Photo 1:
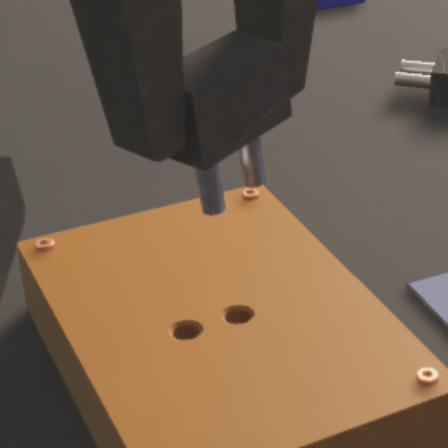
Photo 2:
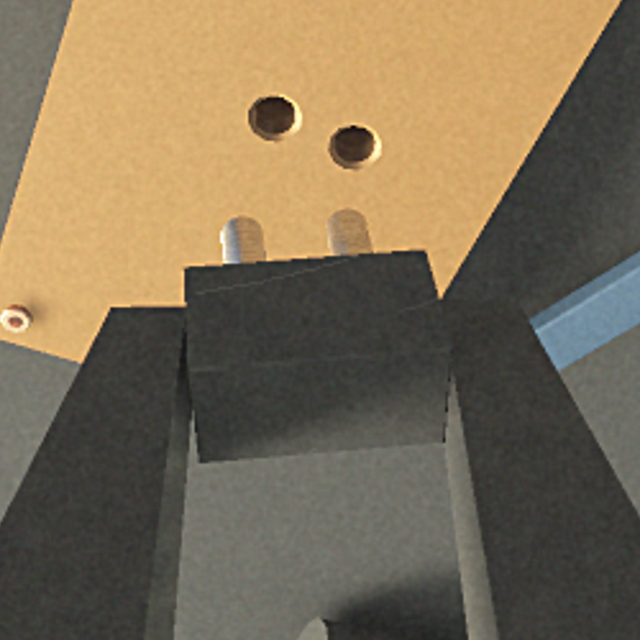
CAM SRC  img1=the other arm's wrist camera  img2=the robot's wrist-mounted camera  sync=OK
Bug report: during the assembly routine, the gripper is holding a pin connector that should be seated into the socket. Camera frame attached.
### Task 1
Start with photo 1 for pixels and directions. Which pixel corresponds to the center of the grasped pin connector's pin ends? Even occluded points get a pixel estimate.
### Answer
(234, 195)
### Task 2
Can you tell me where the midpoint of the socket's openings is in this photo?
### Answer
(212, 322)
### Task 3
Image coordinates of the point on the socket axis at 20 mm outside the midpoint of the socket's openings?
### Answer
(207, 242)
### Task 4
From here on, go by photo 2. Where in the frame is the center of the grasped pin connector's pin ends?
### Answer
(294, 229)
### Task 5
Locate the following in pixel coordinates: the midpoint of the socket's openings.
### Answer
(315, 132)
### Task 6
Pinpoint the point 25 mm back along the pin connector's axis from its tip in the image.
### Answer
(317, 377)
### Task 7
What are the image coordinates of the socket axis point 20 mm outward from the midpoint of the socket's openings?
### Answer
(317, 212)
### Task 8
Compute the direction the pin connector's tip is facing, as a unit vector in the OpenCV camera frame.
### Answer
[-0.10, -0.67, 0.73]
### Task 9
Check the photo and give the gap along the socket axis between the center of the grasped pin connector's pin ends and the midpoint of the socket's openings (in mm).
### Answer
32 mm
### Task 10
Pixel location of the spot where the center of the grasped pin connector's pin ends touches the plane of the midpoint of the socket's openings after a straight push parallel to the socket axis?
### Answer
(294, 95)
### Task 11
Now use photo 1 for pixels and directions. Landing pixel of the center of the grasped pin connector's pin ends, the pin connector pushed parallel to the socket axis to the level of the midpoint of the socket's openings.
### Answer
(240, 325)
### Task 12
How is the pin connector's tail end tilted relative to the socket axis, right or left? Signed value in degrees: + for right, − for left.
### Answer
-5
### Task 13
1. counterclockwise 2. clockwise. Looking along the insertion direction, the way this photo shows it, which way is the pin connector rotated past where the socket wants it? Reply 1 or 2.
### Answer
1
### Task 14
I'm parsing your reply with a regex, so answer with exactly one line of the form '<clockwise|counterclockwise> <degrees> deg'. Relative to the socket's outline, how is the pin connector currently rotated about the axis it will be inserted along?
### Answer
counterclockwise 24 deg
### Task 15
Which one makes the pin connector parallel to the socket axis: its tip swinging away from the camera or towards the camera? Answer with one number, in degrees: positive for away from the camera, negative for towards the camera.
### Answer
-2
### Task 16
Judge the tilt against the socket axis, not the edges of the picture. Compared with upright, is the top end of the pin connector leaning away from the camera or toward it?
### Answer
toward
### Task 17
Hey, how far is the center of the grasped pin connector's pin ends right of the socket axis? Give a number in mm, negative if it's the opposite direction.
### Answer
6
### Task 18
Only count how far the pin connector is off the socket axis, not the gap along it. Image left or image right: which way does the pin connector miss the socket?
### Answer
Image right
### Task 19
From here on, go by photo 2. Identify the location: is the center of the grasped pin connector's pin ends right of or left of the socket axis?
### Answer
left
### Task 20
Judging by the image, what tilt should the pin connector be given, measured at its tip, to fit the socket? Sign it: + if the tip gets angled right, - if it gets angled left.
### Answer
5°
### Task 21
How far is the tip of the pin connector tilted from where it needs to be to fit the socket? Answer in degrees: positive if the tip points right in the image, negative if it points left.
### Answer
-5°
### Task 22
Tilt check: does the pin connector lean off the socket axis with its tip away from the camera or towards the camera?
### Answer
towards
